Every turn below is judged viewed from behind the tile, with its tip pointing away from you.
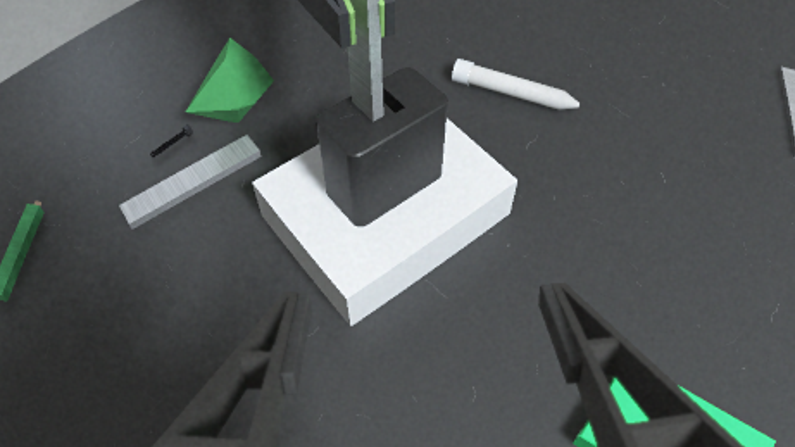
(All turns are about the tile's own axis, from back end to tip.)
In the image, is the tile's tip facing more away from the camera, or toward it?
away

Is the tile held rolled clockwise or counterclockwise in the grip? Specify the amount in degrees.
counterclockwise, 19°

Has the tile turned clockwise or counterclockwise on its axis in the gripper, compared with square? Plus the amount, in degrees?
counterclockwise, 19°
